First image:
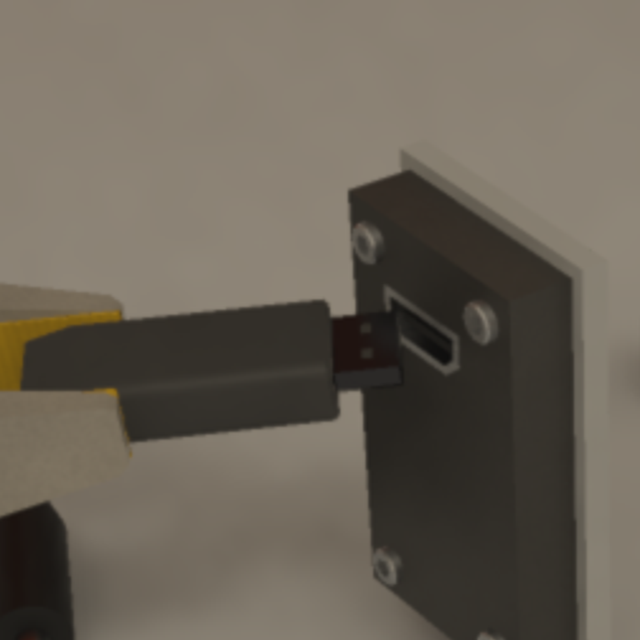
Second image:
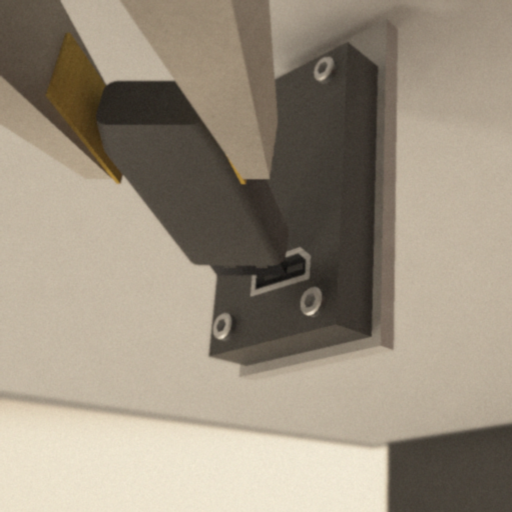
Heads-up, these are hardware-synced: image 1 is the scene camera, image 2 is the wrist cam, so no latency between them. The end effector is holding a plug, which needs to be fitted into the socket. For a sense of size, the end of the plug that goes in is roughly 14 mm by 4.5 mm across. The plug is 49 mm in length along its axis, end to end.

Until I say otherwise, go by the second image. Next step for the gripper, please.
Tilt the plug's rear end 19° toward the bottom of the picture and 28° to the far side, pivoting on its tip. Move the plug 1 mm toward the top of the picture and 2 mm to the near side. Then slide it straight in.
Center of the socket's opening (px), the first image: [422, 334]
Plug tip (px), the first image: [400, 351]
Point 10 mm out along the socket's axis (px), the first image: [360, 357]
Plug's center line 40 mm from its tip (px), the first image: [100, 383]
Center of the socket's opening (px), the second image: [280, 270]
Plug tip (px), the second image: [253, 266]
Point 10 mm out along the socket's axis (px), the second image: [241, 255]
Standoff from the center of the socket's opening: 5 mm
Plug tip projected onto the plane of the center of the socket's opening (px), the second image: [272, 273]
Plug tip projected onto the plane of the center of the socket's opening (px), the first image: [431, 340]

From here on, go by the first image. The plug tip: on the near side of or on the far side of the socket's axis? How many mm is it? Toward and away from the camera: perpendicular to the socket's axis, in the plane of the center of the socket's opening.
Near side, 2 mm

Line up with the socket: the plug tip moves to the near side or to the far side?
Far side
